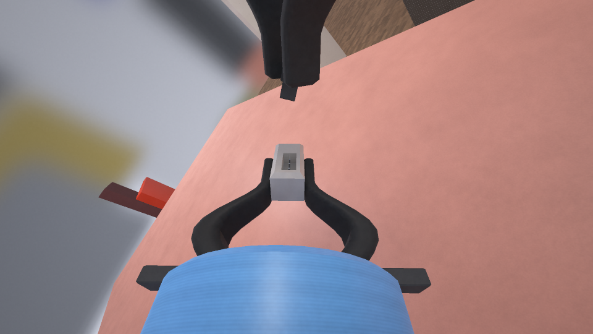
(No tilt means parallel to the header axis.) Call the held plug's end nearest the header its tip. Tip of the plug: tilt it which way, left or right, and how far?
13° to the right

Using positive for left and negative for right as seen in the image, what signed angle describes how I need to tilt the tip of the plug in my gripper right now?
-13°

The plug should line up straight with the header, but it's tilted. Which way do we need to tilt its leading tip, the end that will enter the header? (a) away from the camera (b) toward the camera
a

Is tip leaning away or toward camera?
toward

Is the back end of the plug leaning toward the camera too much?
No

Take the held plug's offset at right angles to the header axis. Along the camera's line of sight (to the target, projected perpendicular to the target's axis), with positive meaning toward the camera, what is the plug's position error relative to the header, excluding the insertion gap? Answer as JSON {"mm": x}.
{"mm": -9.5}

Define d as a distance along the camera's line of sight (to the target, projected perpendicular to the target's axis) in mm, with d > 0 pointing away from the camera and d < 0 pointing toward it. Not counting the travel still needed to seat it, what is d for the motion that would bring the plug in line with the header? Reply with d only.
-9.5

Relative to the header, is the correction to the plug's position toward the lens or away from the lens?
Toward the lens
